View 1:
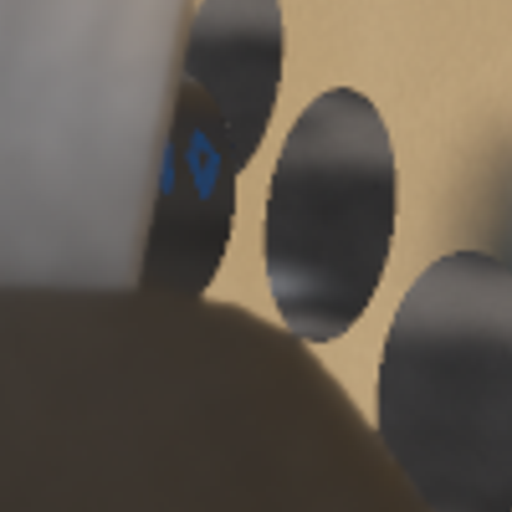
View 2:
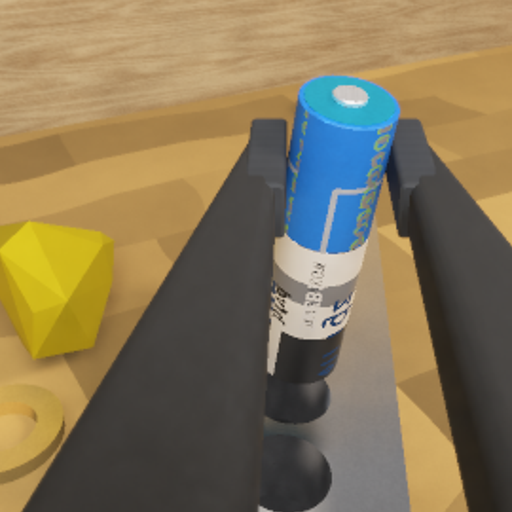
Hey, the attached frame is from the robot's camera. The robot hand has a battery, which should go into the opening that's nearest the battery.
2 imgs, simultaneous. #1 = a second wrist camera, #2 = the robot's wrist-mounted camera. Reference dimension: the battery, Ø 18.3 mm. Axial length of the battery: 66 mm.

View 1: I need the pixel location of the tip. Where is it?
(165, 194)

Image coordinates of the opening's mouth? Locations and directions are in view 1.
(326, 214)

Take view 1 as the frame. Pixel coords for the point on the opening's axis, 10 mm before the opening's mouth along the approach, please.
(195, 192)

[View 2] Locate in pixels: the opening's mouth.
(289, 391)

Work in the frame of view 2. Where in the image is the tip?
(297, 350)

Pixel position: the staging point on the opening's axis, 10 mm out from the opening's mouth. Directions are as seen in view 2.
(295, 356)

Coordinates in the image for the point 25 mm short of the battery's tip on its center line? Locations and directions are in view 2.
(314, 266)

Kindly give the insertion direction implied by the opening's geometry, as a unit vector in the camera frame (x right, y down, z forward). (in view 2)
[-0.13, 0.92, 0.36]

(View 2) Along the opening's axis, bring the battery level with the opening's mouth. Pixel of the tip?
(289, 395)

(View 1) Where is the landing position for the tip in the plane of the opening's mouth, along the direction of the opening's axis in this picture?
(332, 221)

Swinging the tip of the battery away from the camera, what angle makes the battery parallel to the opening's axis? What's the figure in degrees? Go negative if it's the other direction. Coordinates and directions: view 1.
-8.5
